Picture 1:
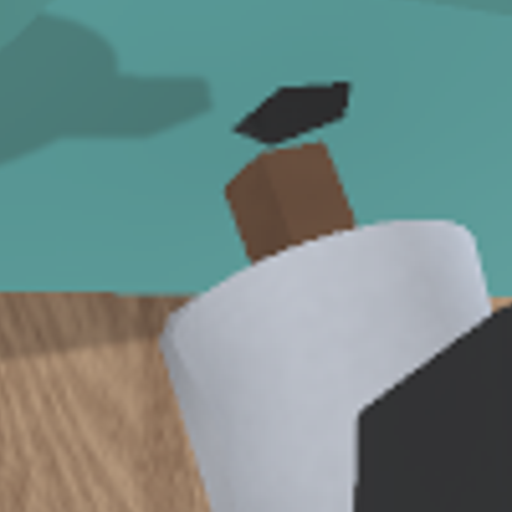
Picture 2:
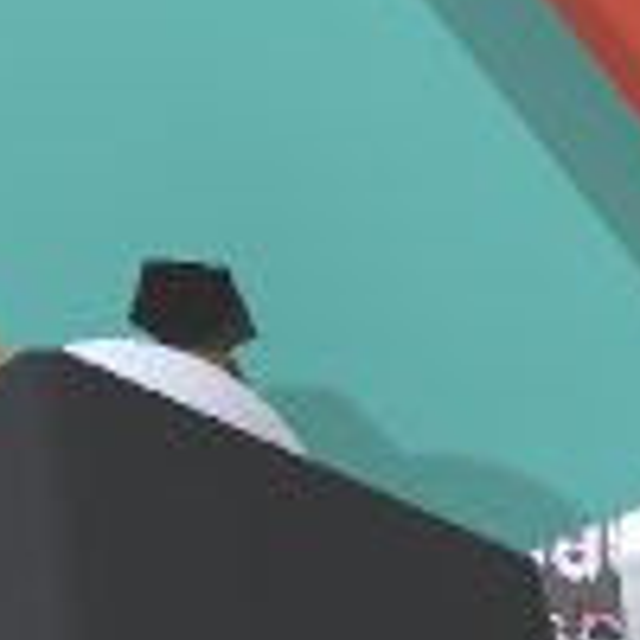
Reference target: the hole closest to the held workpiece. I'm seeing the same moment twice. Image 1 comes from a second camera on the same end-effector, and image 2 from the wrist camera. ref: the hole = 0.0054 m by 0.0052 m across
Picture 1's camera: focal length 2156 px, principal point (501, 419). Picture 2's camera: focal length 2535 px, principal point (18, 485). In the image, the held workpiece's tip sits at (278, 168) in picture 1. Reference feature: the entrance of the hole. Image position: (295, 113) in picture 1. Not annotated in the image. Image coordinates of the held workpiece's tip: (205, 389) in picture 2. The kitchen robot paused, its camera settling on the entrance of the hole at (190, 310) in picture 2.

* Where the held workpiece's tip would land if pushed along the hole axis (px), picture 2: (225, 347)
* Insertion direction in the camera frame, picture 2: [0.34, -0.63, 0.69]
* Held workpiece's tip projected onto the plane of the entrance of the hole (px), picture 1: (258, 110)
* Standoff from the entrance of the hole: 3 mm

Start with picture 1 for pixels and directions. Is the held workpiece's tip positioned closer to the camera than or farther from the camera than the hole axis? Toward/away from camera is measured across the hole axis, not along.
Closer
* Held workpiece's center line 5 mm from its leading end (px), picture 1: (319, 277)
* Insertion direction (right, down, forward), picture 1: [-0.34, -0.91, 0.25]

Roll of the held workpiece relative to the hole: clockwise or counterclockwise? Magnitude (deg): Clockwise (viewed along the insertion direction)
6° counterclockwise

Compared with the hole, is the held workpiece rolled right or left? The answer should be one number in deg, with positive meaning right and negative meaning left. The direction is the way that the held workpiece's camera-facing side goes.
-6

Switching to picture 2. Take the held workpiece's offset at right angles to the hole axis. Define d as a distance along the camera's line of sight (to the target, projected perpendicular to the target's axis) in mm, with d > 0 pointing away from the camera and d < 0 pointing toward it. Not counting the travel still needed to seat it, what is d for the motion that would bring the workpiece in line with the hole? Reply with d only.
-1

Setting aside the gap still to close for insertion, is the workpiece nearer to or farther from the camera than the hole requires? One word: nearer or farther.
farther
